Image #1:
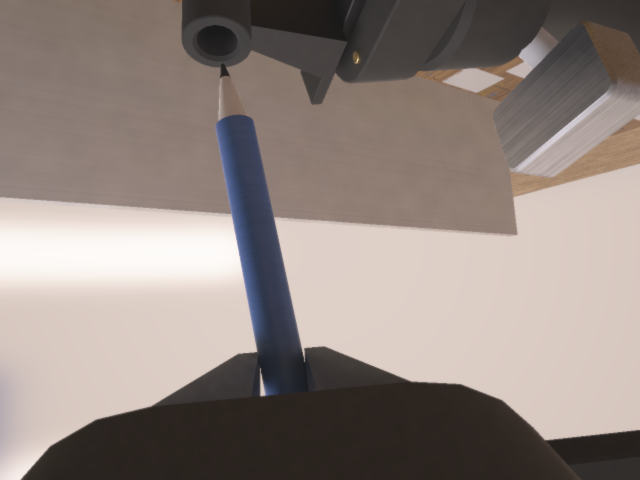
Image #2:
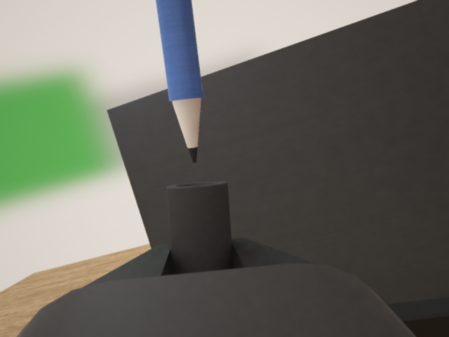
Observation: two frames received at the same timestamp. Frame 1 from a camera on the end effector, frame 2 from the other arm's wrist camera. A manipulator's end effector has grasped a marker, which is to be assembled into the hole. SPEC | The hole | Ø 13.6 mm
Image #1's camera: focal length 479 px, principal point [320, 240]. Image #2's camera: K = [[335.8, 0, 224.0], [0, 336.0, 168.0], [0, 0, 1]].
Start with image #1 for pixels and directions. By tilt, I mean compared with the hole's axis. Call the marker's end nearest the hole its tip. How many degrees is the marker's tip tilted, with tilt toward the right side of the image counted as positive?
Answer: -8°
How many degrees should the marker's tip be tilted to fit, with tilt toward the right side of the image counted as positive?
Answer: 8°
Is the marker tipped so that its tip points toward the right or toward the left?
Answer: Its tip points toward the left.
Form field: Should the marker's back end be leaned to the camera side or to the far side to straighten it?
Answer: The back end should be leaned 4° to the camera side.
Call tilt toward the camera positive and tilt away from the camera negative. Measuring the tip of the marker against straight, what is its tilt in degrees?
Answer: +4°
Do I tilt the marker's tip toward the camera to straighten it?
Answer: No.
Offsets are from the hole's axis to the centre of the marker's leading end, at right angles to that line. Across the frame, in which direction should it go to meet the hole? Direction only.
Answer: left
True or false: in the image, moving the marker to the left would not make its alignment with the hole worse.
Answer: True
